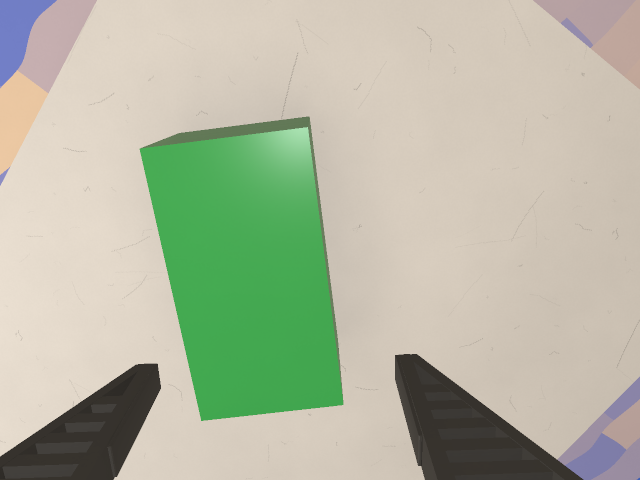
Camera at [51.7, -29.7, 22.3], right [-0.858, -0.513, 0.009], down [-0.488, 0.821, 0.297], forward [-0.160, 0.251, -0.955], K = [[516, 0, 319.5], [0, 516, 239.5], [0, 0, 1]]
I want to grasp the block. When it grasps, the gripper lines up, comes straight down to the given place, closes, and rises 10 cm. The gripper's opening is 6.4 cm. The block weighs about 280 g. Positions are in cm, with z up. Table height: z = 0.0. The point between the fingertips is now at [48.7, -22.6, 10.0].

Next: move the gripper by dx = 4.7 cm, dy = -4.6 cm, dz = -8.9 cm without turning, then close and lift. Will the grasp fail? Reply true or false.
true
